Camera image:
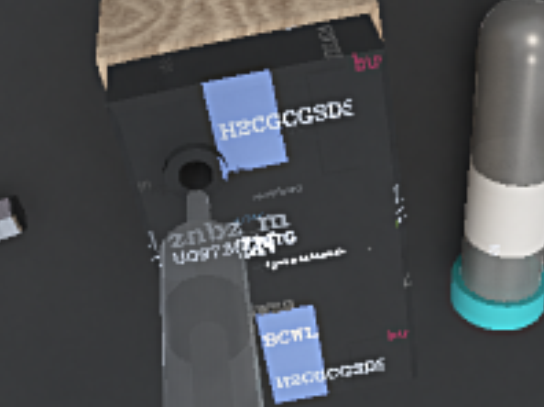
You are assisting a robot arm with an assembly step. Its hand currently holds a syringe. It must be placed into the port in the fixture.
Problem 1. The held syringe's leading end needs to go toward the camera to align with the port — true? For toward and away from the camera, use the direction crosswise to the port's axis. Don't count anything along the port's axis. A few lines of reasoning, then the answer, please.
Tip at (197, 199), port at (195, 175)
Gap along the axis ≈ 2.4 mm
Pushed straight in, it lands at (196, 191)
Its miss has a component of 15.4 px away from the camera
Scale that way ≈ 5.16 px/mm
Offset = 15.4 / 5.16 = 3.0 mm
So: yes
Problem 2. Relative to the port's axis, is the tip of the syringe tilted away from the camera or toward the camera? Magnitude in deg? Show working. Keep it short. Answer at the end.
If it were straight, the syringe would be seen about 35° from end-on
It's seen about 35° from end-on
Its back end leans 35 - 35 = 0°
So: 0°
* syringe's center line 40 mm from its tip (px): (211, 375)
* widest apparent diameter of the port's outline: 36 px
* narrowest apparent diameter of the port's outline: 30 px
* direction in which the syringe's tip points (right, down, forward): [-0.02, -0.67, 0.74]
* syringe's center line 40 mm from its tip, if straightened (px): (211, 375)
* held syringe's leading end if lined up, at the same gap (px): (196, 183)
